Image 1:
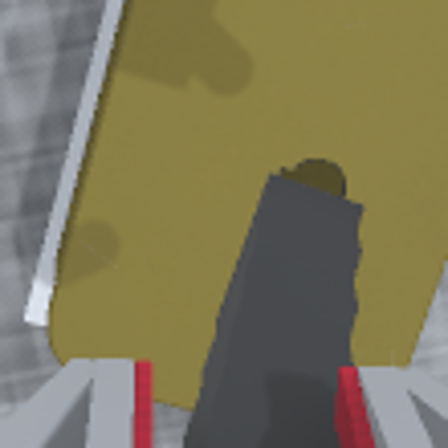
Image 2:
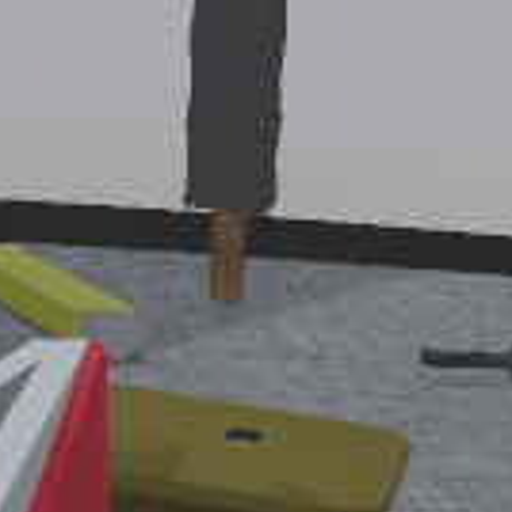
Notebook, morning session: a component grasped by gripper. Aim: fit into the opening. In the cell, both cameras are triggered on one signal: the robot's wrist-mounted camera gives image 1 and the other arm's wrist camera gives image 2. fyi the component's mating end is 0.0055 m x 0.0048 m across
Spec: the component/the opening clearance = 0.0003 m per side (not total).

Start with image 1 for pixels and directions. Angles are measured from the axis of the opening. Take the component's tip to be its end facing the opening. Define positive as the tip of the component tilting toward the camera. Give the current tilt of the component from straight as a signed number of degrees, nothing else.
-4

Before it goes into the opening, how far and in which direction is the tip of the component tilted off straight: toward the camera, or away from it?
4° away from the camera

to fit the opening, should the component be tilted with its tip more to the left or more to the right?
left

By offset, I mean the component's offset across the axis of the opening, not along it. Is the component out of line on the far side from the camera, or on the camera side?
On the camera side, 5.5 mm.

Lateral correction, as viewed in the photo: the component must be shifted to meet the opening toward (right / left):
Right

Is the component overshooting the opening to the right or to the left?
left

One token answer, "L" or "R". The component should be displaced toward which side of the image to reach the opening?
R
